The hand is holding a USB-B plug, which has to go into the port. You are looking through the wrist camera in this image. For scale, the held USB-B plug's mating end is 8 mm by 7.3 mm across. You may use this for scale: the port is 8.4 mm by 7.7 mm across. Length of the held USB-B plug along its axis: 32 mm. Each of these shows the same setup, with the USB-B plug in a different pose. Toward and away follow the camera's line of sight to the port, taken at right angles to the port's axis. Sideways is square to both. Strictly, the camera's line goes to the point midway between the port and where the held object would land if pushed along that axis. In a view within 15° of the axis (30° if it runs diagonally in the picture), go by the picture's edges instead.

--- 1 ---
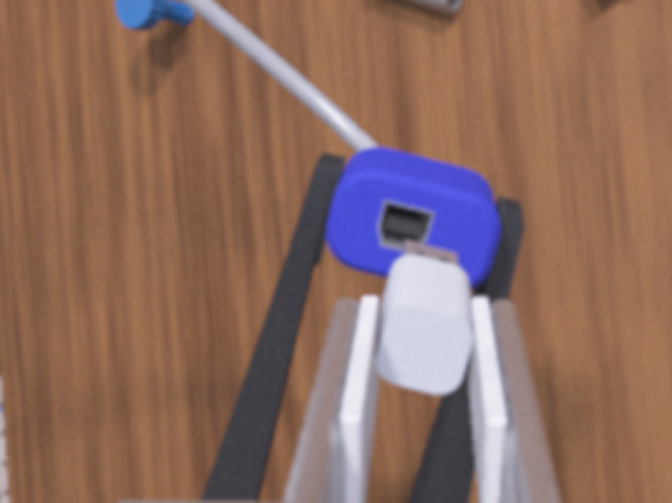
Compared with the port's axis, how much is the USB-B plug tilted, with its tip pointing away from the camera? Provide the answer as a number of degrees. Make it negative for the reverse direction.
0
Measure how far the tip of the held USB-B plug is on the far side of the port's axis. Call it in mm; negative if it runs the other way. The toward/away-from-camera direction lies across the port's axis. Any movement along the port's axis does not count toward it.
-1
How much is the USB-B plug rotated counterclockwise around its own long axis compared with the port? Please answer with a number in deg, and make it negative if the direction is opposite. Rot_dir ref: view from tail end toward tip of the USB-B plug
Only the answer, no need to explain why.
0
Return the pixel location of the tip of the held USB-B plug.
(425, 267)
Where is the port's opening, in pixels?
(403, 228)

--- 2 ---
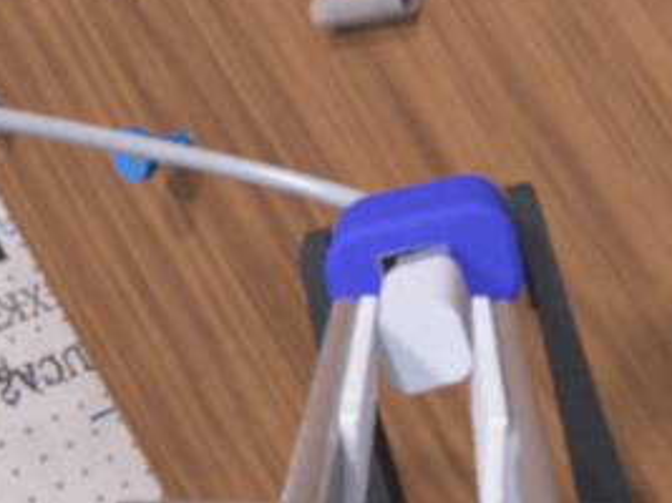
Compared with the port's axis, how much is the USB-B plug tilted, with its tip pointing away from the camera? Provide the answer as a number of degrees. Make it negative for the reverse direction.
2
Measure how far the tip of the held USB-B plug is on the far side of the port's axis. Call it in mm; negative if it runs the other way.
-1
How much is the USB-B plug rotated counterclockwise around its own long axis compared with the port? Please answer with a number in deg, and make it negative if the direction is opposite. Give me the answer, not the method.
5
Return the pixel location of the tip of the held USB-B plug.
(430, 272)
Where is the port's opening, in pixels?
(411, 274)

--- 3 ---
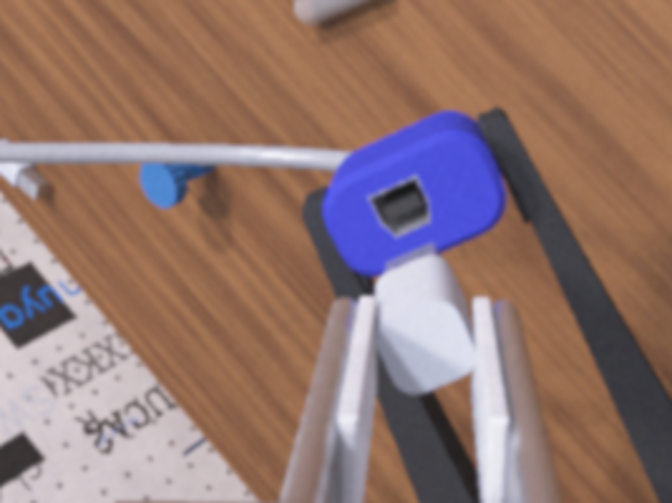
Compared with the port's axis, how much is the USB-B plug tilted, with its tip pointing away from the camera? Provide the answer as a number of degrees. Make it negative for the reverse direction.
2
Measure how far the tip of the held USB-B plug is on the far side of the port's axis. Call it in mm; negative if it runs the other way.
6
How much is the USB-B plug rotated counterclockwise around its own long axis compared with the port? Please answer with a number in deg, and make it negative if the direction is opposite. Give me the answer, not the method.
-2
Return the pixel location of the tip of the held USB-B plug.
(418, 272)
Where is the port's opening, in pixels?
(402, 208)

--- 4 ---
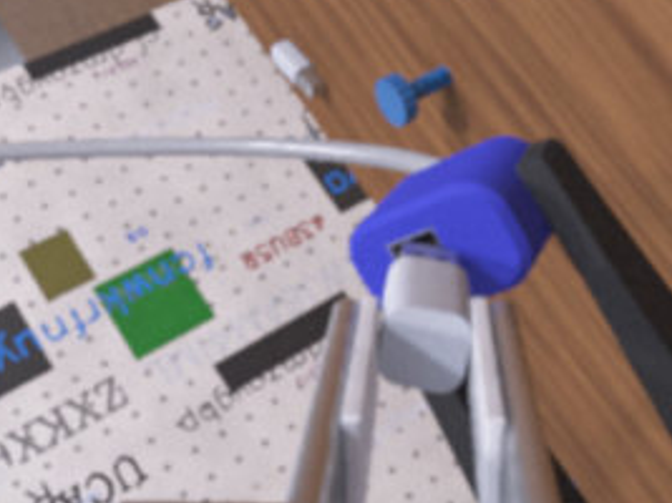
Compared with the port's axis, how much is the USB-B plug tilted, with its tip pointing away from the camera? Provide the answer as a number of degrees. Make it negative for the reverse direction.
21
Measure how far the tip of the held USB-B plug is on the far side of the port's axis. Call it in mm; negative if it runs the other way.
-2
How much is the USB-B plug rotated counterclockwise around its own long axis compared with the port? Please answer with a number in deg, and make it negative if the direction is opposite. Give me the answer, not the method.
-40
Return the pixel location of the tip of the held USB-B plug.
(425, 267)
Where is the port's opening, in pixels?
(422, 258)

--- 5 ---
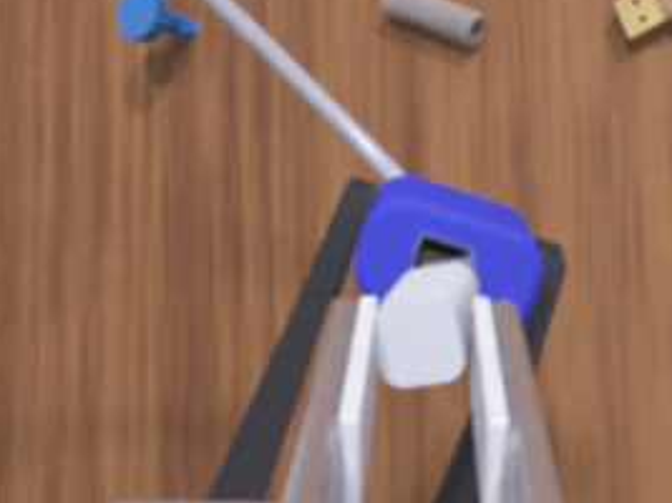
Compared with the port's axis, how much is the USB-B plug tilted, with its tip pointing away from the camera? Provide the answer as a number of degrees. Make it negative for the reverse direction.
4
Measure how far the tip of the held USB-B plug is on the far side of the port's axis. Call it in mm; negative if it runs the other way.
1
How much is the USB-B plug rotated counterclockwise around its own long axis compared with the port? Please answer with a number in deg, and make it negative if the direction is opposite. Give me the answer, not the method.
31
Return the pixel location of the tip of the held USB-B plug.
(453, 283)
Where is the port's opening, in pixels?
(439, 264)

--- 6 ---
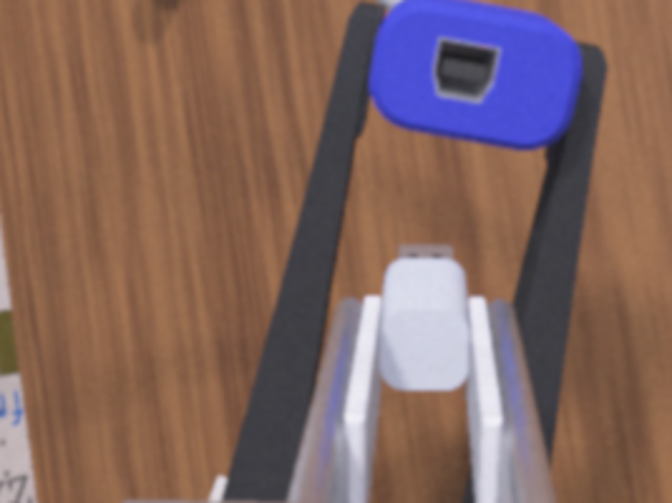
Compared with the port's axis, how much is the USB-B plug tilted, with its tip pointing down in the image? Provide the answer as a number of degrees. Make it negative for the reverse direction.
0
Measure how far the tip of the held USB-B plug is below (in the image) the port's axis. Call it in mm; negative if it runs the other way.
30
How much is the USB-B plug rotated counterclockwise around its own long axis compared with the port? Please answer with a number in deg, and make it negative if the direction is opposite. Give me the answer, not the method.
10
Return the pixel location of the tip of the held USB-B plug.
(425, 267)
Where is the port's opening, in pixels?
(464, 71)

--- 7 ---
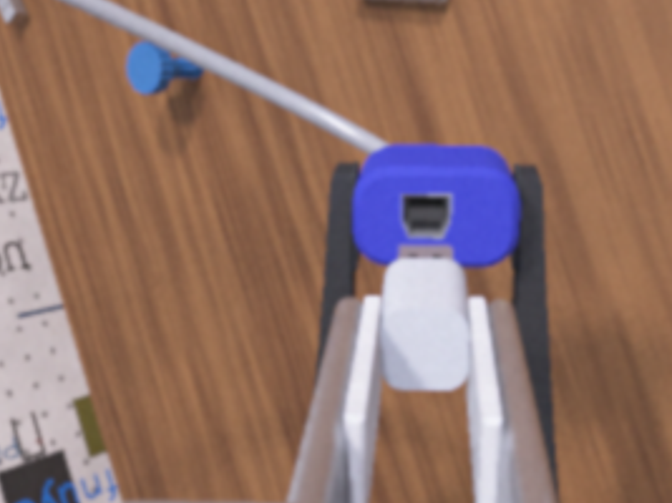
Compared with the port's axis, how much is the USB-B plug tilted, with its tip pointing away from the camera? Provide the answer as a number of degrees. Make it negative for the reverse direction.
0
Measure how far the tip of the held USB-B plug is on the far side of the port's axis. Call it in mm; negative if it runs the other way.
0
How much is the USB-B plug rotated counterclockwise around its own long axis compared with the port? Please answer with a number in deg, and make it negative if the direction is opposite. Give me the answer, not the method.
0
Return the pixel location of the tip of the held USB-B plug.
(425, 267)
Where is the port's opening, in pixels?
(426, 216)

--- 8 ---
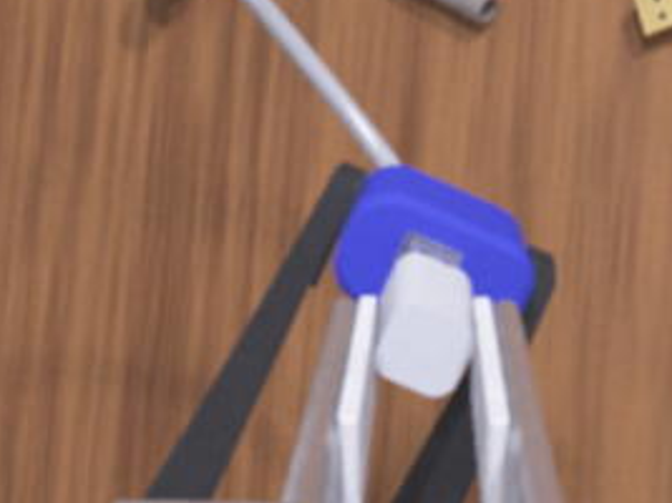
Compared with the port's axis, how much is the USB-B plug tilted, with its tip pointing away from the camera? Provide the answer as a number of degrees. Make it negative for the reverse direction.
0
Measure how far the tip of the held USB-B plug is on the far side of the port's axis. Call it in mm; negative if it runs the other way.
0
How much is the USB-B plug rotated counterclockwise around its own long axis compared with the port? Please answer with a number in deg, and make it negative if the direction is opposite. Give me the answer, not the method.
0
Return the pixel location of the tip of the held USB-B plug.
(425, 267)
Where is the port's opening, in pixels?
(424, 266)
